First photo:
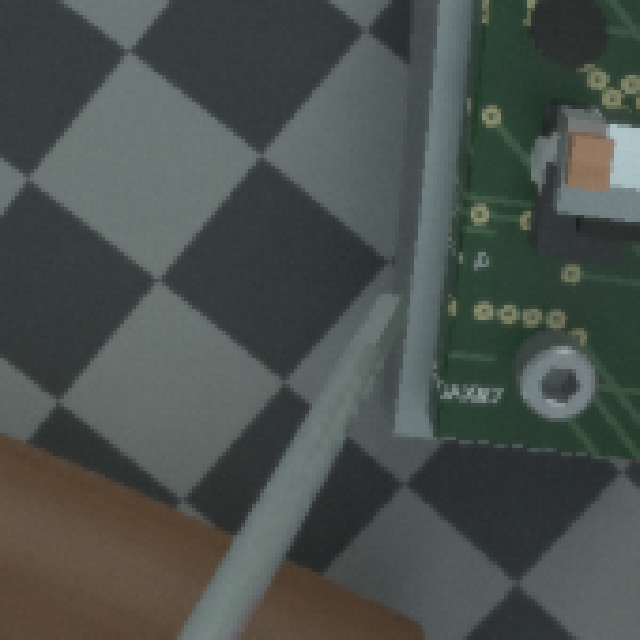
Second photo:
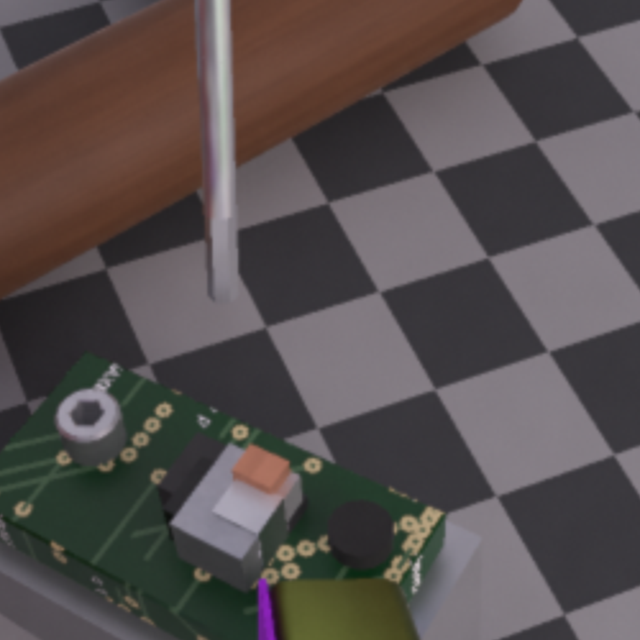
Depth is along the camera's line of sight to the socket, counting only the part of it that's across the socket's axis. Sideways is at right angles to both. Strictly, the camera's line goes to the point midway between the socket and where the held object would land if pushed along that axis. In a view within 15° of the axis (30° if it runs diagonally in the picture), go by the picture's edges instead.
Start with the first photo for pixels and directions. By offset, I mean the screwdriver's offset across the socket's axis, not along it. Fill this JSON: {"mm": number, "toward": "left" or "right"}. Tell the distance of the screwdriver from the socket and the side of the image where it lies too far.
{"mm": 12, "toward": "left"}
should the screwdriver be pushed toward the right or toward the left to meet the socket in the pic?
toward the right
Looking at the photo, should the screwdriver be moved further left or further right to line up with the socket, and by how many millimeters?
Further right, 12 mm
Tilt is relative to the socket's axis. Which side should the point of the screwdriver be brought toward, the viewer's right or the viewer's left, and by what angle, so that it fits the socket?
The viewer's left, 17°
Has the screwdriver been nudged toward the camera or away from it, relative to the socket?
Toward it
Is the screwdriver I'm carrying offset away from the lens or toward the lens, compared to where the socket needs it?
It's offset toward the lens.
